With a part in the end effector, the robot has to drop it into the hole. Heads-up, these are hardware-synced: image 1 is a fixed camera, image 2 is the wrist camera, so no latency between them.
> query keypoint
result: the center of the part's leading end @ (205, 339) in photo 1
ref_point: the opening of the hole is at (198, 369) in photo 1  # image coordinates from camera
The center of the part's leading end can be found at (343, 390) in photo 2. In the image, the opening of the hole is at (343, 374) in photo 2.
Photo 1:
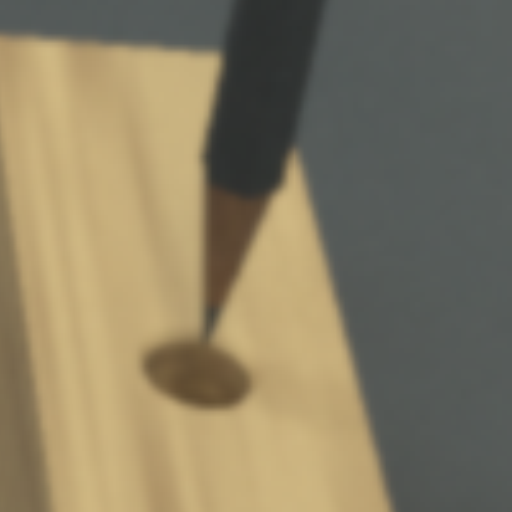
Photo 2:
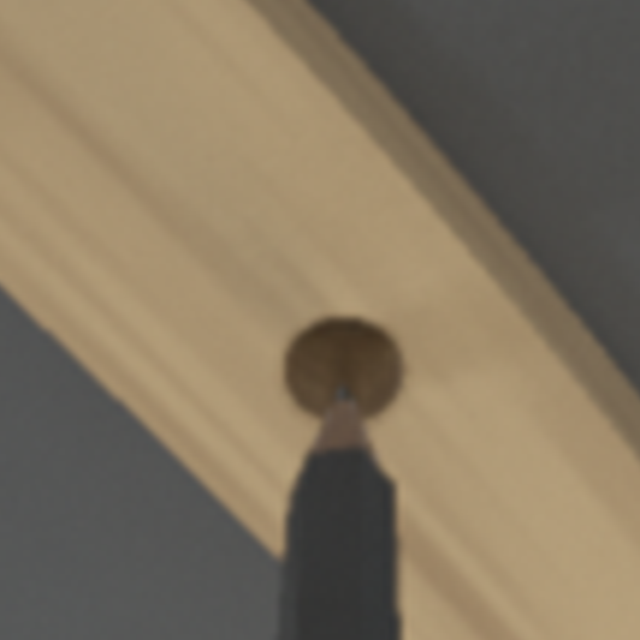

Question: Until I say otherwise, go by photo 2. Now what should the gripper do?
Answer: It's lined up and straight, so slide it straight in.
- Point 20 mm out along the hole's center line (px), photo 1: (231, 220)
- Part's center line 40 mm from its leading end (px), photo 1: (272, 31)
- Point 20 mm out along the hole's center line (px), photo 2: (342, 460)
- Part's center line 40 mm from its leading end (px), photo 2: (339, 594)
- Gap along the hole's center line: 4.0 mm
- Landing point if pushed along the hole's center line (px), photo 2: (343, 374)
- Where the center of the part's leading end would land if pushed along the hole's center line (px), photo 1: (198, 369)
